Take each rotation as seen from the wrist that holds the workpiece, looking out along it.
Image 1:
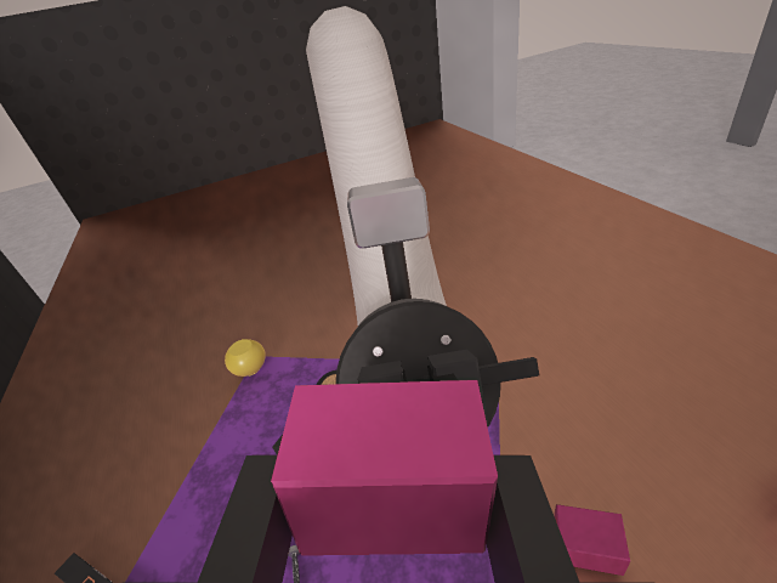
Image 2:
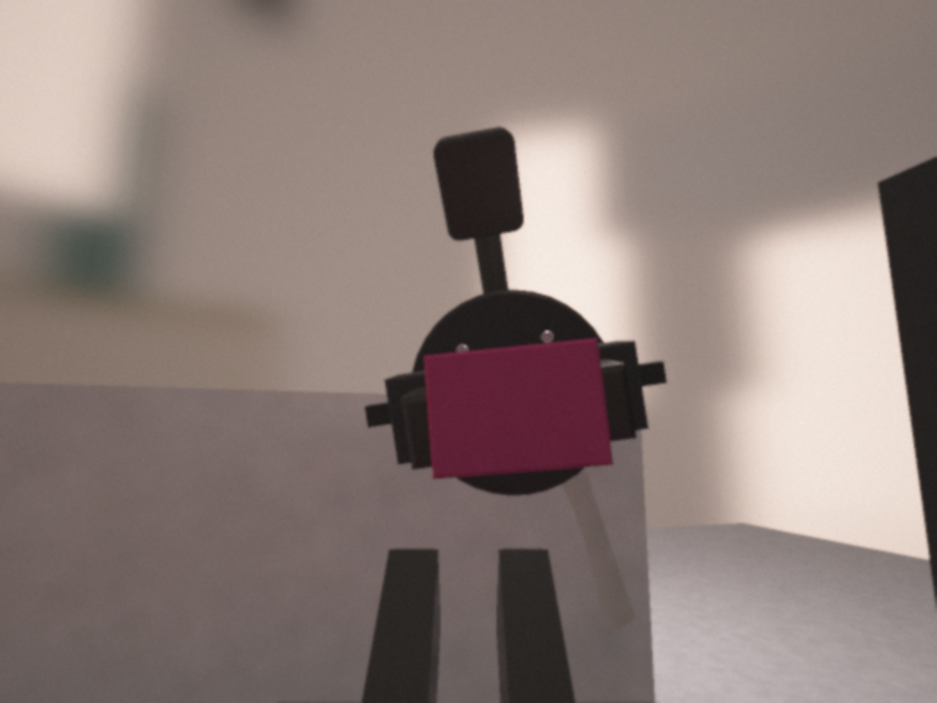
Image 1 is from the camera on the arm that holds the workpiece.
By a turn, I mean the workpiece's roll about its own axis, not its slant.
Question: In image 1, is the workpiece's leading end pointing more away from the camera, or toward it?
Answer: Away
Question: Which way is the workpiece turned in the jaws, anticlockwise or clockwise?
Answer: Anticlockwise
